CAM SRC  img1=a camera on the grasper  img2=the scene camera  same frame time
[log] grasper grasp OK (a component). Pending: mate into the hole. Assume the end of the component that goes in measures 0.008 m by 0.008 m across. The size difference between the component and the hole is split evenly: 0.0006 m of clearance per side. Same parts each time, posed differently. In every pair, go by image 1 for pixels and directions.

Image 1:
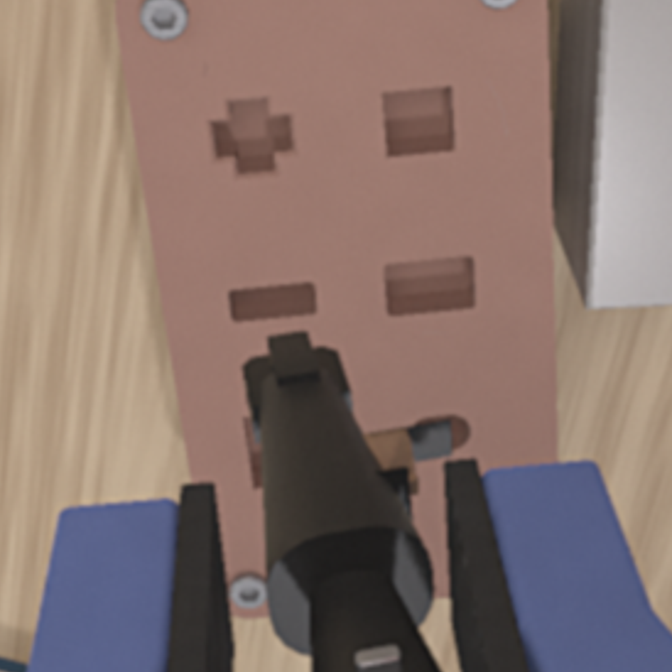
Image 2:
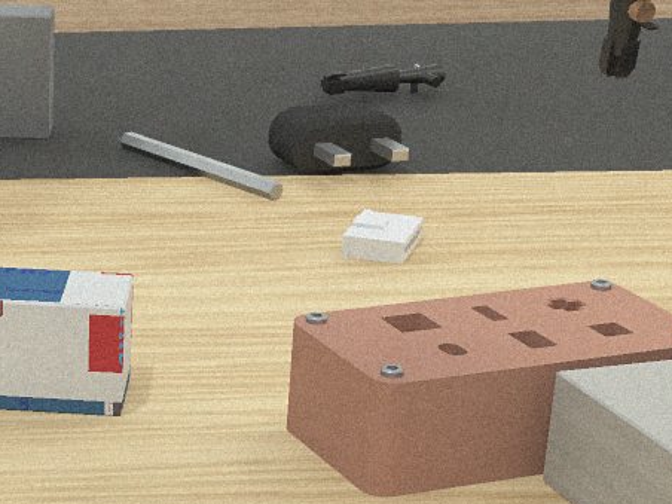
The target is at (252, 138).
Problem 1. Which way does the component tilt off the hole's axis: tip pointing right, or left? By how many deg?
left, 7°
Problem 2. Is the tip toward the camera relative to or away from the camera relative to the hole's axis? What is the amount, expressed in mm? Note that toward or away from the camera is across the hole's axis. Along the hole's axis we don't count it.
toward, 4 mm
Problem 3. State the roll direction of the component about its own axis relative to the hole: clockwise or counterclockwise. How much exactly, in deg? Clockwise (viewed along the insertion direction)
0°
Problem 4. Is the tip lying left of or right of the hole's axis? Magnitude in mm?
right, 3 mm
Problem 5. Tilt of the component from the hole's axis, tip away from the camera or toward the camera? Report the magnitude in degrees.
0°
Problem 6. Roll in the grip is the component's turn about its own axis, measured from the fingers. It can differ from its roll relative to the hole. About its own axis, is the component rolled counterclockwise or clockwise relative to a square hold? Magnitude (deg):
counterclockwise, 1°
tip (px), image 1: (289, 364)
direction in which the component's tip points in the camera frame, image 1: [-0.20, -0.47, 0.86]

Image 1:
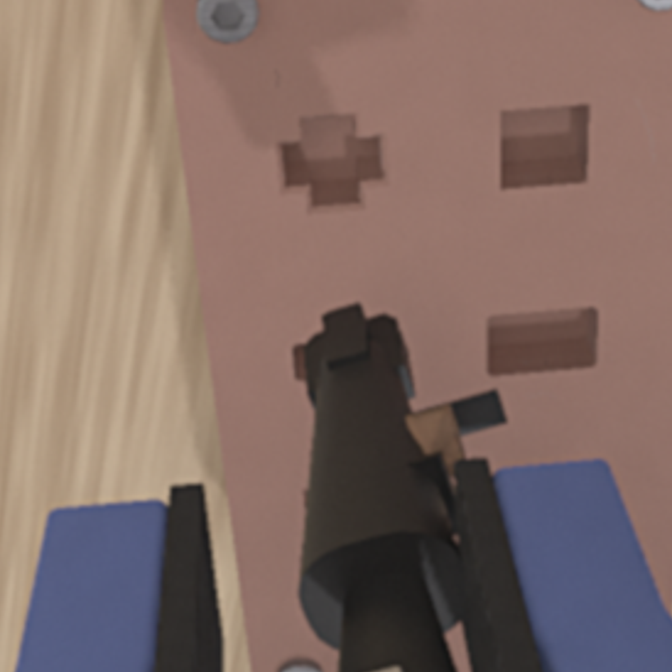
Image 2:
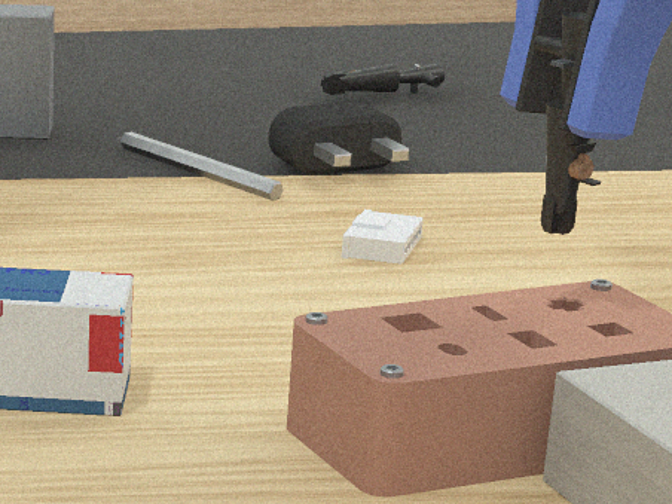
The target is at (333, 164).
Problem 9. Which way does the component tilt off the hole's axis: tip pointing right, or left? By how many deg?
0°
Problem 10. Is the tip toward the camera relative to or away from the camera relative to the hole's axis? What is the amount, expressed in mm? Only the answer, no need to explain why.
away, 6 mm
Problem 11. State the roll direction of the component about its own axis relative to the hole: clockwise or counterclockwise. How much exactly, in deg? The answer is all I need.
counterclockwise, 14°
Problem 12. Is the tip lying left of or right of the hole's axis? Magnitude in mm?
0 mm
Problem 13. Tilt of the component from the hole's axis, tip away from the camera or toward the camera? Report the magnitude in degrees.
0°
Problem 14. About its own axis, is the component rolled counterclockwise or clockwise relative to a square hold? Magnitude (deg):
counterclockwise, 14°
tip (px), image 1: (354, 335)
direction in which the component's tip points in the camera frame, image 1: [-0.09, -0.56, 0.82]

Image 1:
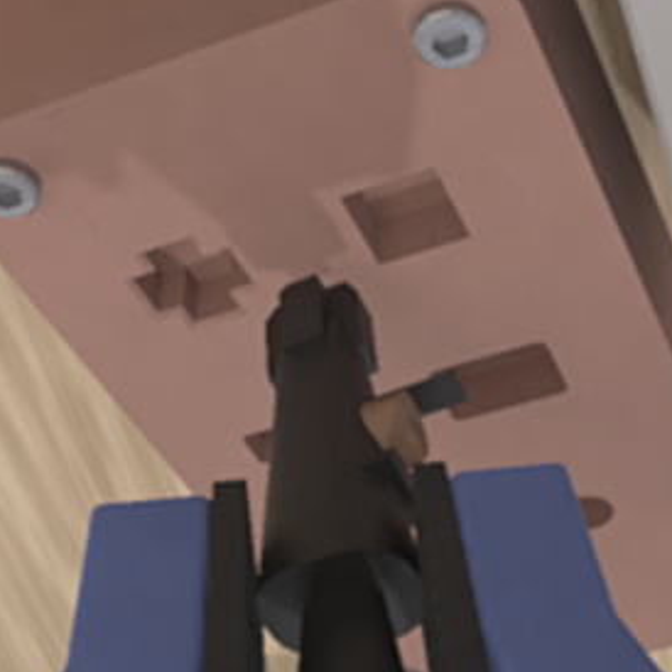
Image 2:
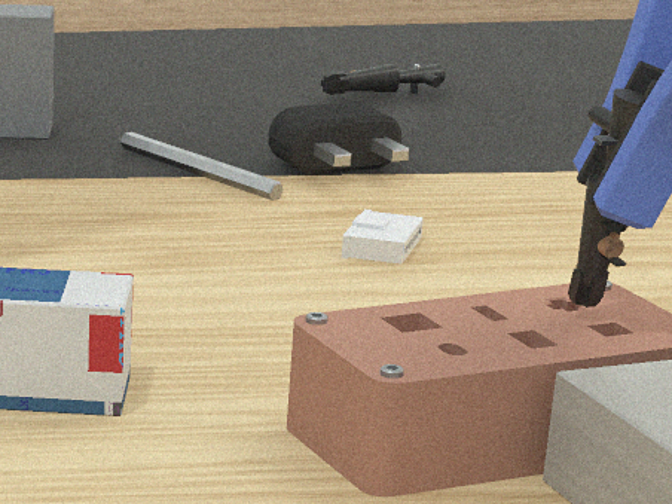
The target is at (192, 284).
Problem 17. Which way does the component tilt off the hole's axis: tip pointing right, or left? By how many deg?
left, 4°
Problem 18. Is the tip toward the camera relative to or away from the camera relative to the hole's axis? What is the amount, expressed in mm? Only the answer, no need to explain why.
toward, 3 mm
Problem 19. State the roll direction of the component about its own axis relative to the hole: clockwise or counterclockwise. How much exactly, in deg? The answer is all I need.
clockwise, 1°
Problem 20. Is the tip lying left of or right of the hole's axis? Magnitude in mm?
right, 10 mm
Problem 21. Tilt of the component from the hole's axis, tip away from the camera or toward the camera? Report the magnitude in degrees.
away, 5°
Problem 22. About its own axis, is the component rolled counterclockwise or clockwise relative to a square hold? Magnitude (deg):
counterclockwise, 20°
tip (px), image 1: (317, 304)
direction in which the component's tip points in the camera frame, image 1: [-0.10, -0.66, 0.74]

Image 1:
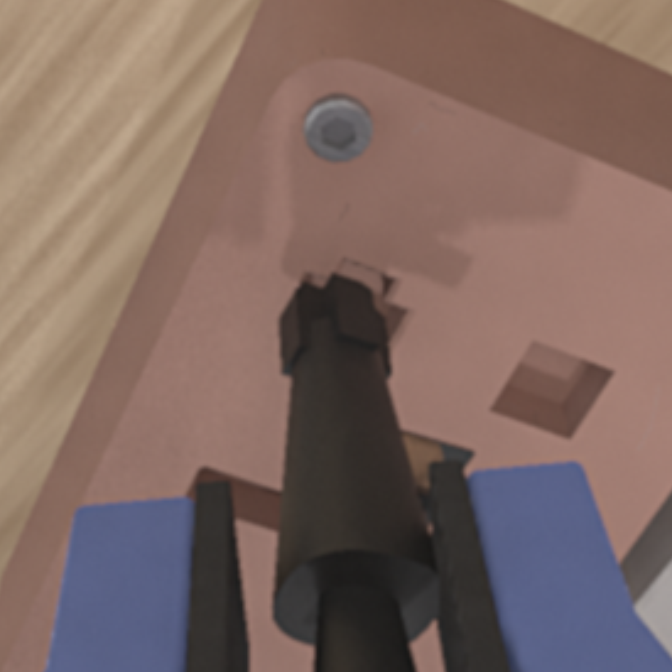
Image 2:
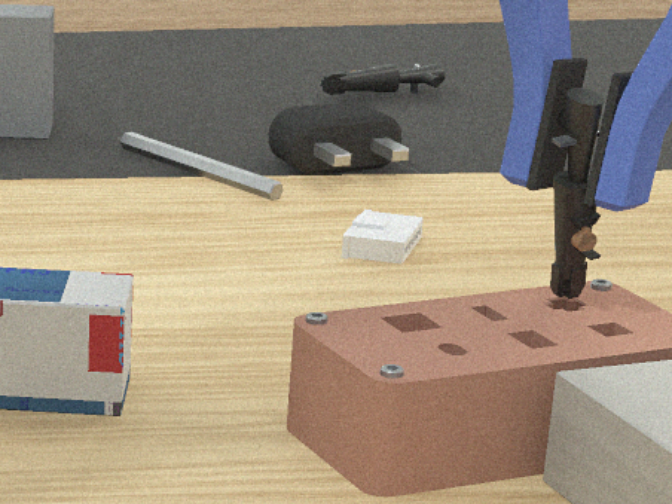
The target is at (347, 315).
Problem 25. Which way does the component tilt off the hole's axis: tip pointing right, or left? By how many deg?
left, 3°
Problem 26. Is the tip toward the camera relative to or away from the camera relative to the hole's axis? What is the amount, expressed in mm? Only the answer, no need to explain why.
toward, 3 mm
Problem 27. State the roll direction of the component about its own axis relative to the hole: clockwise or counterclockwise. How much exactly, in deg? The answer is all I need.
clockwise, 1°
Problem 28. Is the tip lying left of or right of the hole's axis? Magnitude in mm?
left, 1 mm
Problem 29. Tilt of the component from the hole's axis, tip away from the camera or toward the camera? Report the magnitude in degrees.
toward, 8°
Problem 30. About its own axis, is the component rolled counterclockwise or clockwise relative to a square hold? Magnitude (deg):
clockwise, 29°
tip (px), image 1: (330, 303)
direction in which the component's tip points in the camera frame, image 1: [-0.10, -0.66, 0.74]
